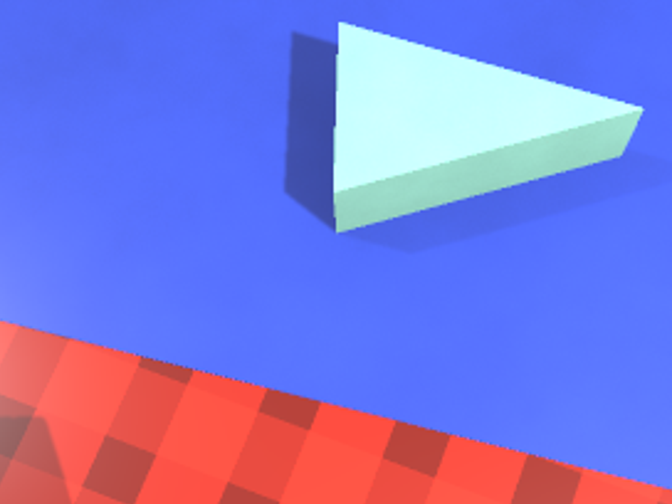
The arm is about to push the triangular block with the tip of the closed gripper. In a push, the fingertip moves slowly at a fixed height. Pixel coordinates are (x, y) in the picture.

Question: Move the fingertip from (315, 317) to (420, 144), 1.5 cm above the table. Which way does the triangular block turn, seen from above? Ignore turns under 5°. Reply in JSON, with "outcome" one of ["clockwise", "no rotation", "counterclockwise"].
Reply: {"outcome": "clockwise"}
